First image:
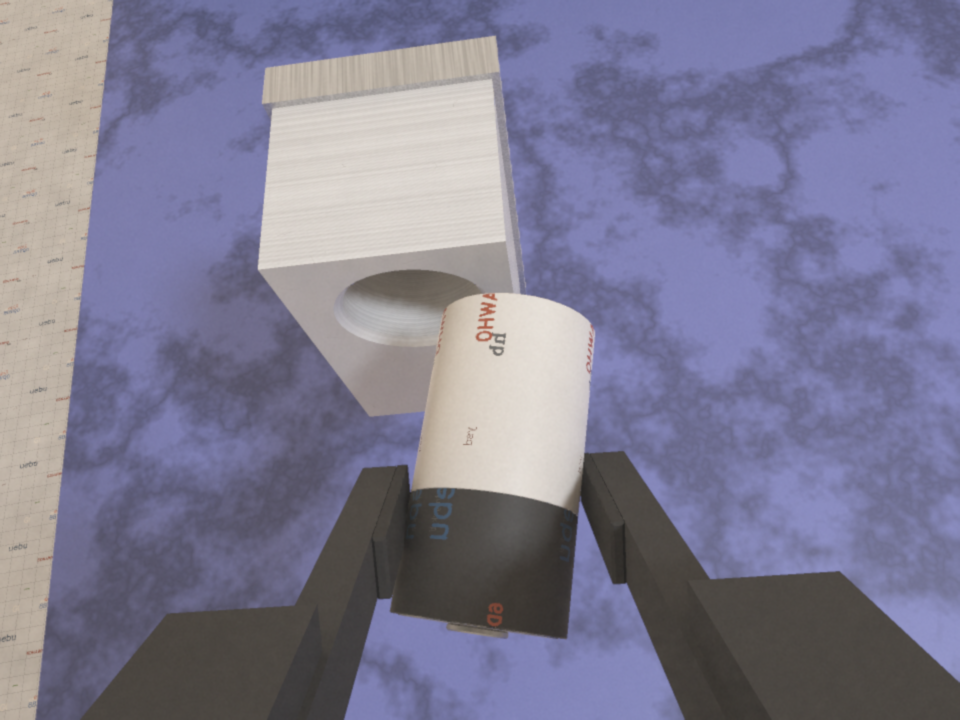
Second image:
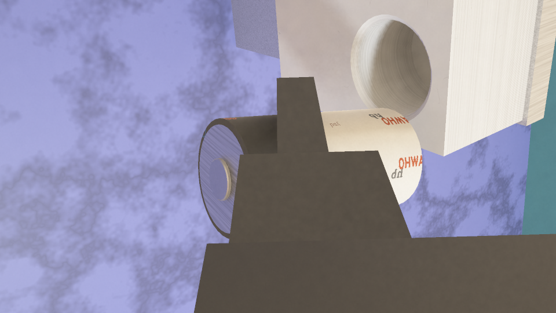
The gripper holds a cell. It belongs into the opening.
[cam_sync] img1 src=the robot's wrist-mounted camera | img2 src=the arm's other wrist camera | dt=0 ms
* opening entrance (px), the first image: (413, 312)
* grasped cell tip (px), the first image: (517, 327)
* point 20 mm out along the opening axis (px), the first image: (415, 388)
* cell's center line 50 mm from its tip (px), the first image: (485, 565)
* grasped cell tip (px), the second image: (384, 157)
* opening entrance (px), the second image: (387, 70)
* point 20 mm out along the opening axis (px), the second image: (344, 83)
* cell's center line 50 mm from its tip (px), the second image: (257, 174)
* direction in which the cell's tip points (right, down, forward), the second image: [0.84, -0.09, 0.54]
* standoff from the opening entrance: 13 mm
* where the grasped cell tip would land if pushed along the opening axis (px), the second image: (411, 145)
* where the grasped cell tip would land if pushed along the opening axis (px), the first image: (513, 275)
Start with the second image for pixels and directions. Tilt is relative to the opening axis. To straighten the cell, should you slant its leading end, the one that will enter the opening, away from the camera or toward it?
toward
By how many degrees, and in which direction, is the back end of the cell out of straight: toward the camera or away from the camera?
3°, toward the camera
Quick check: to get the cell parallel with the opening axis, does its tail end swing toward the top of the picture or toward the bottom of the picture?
down
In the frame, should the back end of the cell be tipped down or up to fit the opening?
down
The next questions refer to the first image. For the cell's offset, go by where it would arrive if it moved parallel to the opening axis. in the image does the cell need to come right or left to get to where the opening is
left
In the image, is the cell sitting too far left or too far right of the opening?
Right
